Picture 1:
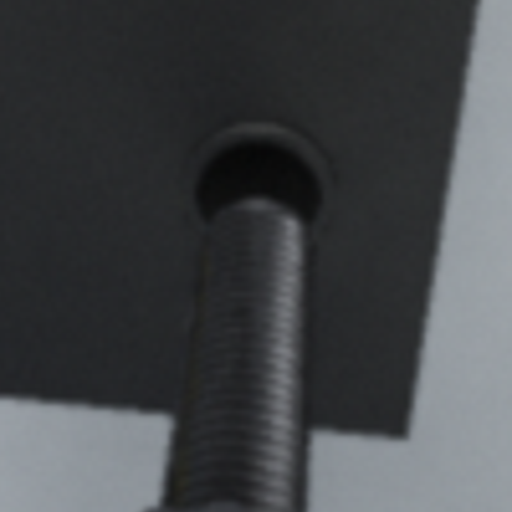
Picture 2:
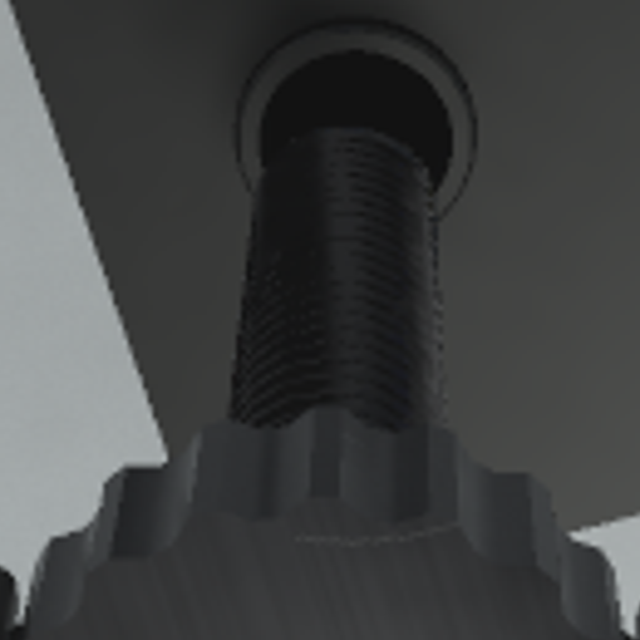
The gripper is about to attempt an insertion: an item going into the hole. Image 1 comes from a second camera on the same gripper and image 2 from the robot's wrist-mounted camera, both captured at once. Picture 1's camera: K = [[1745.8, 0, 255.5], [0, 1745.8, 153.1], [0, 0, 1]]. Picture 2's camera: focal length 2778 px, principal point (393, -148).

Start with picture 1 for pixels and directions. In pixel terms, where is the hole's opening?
(258, 196)

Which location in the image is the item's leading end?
(258, 249)

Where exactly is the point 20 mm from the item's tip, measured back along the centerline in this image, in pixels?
(247, 368)

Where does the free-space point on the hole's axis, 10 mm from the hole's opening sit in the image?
(253, 246)

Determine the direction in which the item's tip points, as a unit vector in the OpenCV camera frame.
[0.05, -0.48, 0.88]

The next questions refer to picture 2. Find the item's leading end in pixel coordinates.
(345, 207)

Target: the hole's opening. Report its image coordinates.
(355, 142)

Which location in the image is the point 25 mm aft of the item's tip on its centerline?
(337, 386)

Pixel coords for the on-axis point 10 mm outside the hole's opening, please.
(353, 200)

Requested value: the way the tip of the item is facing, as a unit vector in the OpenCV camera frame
[0.00, -0.27, 0.96]

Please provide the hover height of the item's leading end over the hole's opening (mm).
10.5

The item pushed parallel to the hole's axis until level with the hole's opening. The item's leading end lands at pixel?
(347, 145)

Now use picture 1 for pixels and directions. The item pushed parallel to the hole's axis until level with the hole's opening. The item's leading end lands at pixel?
(263, 196)

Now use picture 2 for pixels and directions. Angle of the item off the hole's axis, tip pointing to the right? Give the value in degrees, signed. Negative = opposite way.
0

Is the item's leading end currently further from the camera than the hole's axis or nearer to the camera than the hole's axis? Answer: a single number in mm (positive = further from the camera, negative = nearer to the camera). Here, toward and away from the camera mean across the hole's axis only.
+0.3
